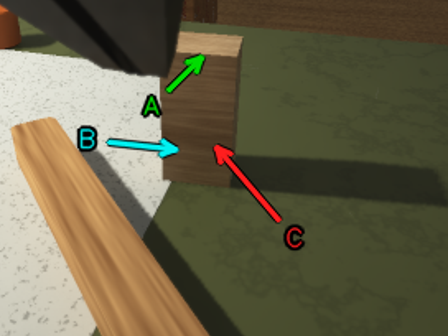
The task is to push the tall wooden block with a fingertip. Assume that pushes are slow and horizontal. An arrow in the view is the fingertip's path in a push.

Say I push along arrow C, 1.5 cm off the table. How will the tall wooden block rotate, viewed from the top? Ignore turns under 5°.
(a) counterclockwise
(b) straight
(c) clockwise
a
